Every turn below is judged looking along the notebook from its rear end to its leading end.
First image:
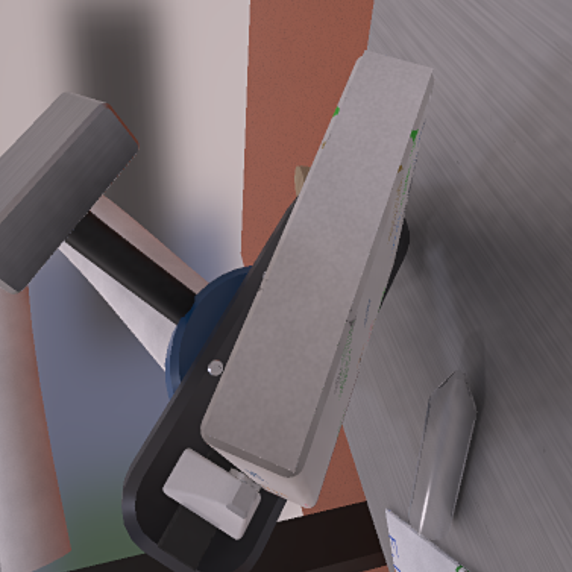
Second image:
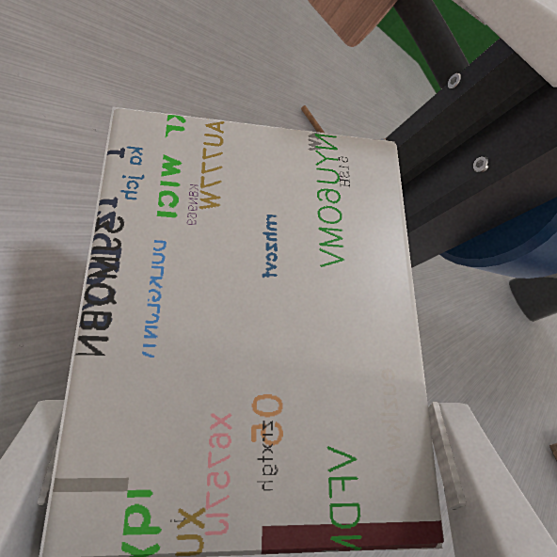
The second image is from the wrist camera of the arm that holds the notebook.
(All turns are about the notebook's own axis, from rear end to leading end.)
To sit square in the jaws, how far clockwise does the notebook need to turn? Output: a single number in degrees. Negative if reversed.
-8
